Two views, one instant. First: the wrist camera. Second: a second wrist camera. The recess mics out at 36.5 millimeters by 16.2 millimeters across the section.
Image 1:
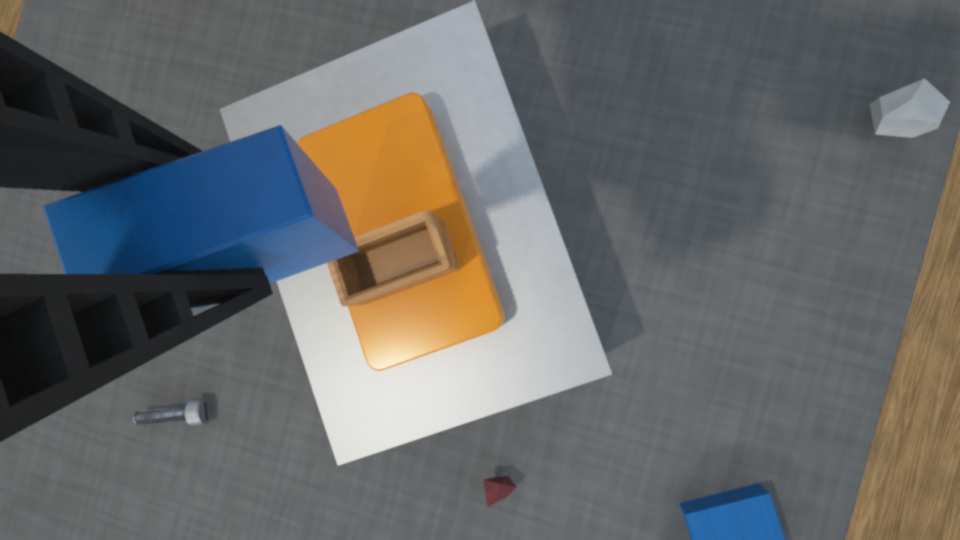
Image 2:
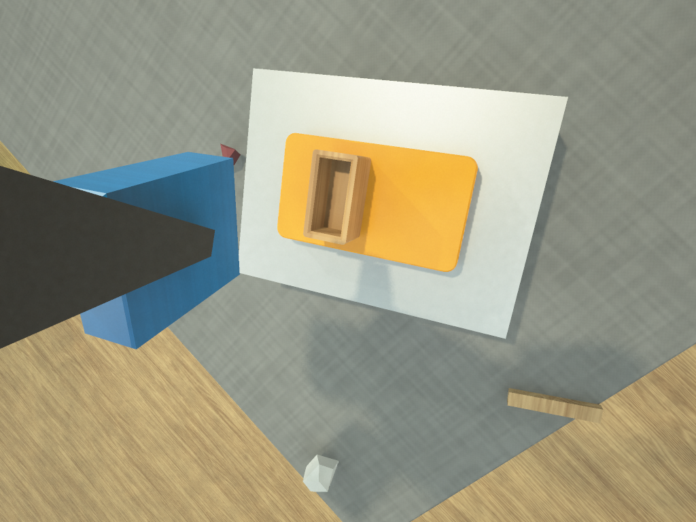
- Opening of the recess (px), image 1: (385, 258)
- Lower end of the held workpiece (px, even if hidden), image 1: (270, 248)
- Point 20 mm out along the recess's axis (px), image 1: (367, 256)
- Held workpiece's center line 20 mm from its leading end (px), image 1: (235, 233)
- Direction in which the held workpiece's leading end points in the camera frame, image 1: [-0.05, 0.09, 0.99]
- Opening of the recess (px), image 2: (329, 197)
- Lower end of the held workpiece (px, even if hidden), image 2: (216, 215)
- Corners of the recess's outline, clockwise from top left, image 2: (318, 157), (350, 161), (339, 237), (309, 231)
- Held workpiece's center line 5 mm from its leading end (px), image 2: (205, 220)
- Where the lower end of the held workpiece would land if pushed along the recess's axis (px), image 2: (324, 199)
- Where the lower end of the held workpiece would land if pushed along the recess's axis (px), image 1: (390, 263)
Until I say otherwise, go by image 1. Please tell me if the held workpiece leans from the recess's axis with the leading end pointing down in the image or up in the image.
Down
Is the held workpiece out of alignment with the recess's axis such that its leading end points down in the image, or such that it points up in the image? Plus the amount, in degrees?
Down, 5 degrees
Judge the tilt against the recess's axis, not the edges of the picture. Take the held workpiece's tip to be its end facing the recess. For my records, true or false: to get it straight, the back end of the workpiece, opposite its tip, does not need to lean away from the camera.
False
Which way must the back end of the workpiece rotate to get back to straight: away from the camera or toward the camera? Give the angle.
Away from the camera, 10°
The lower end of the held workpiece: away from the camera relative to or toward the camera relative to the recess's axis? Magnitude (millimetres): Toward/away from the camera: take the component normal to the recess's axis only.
Toward, 2.1 mm
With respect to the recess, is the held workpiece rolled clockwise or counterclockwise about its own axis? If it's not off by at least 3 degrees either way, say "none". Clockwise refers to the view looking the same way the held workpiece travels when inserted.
none
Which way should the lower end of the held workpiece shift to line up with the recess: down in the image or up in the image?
Up
